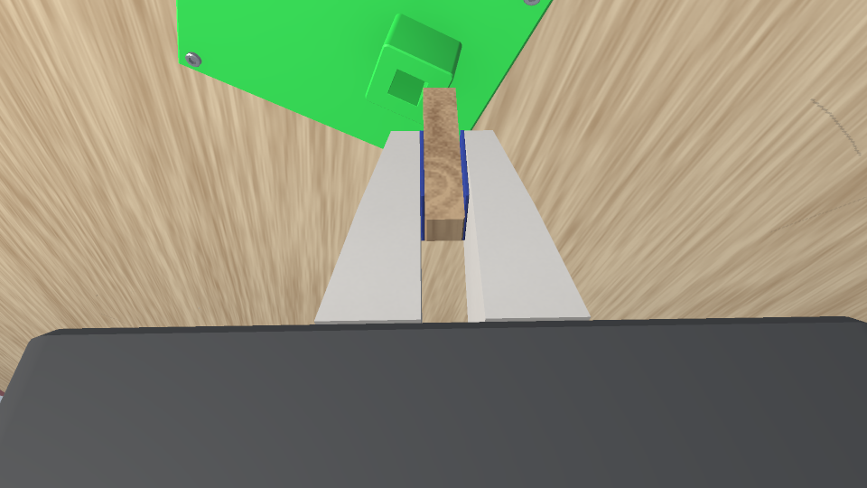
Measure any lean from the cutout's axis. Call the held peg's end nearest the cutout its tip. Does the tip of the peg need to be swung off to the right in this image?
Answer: Yes.
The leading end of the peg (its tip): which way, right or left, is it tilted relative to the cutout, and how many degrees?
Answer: Left, 12°
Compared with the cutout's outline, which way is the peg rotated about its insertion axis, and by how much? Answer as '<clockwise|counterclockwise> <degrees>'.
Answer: counterclockwise 21
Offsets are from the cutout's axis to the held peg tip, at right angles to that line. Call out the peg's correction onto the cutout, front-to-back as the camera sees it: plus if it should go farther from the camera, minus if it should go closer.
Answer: +3.6 mm
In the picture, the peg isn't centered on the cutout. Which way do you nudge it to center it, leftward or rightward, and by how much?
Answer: Leftward, 8.8 mm
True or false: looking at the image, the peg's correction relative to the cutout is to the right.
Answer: False
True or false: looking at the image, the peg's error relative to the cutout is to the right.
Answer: True
